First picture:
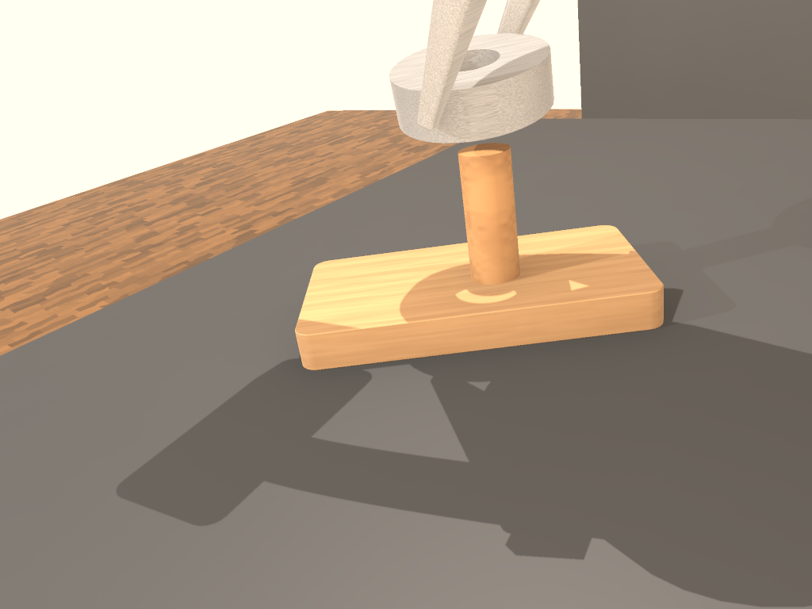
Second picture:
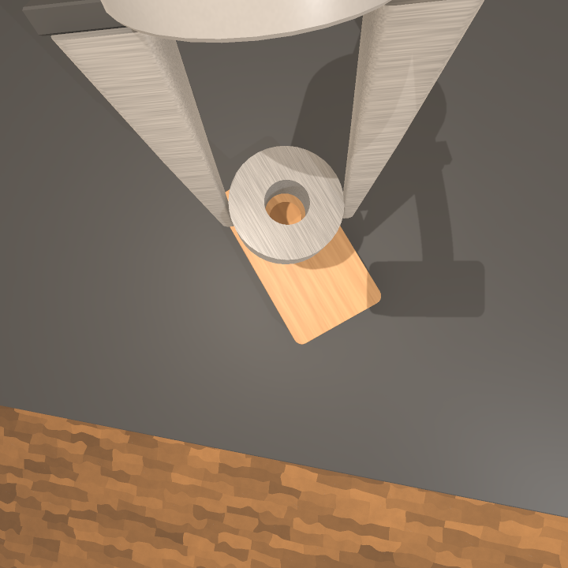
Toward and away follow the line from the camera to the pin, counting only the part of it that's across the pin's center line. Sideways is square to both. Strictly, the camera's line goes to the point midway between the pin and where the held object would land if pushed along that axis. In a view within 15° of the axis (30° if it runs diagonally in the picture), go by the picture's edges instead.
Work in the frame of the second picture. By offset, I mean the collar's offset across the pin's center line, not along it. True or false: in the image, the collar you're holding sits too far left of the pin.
False
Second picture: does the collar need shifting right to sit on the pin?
no
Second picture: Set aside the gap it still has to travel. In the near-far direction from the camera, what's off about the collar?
It's too near the camera.
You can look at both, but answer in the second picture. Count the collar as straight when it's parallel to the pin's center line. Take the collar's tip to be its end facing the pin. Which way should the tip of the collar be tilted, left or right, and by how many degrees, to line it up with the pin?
Right, 10.5 degrees
